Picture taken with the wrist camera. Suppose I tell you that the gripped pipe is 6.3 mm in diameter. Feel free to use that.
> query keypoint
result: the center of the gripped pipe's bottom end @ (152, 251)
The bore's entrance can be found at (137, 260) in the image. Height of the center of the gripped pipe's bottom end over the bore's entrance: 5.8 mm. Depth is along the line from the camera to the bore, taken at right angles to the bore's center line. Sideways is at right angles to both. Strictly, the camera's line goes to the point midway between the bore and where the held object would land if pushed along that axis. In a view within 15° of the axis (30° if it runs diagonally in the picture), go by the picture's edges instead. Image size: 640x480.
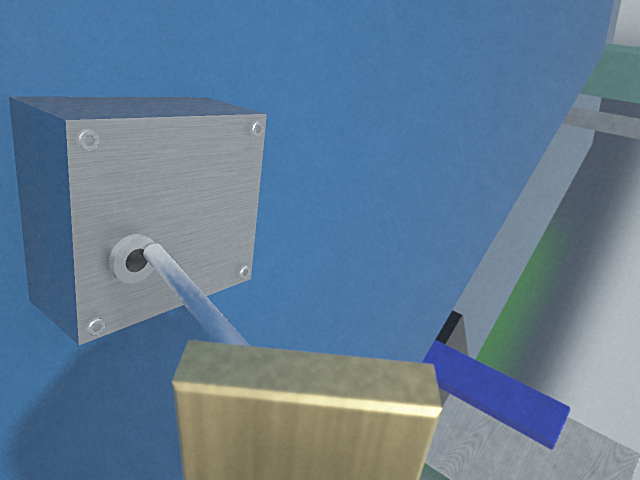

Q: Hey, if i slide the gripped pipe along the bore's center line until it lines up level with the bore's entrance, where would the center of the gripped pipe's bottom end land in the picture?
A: (142, 245)
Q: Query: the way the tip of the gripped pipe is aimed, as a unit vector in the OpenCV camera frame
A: [-0.65, -0.52, 0.55]
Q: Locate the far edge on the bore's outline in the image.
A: (145, 265)
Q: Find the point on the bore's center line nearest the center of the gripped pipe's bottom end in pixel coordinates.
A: (147, 266)
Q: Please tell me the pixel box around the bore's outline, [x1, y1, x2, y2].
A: [125, 248, 148, 272]
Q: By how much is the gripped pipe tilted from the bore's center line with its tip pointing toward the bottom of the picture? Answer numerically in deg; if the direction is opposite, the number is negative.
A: -12.5
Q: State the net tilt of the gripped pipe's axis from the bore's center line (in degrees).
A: 12.6
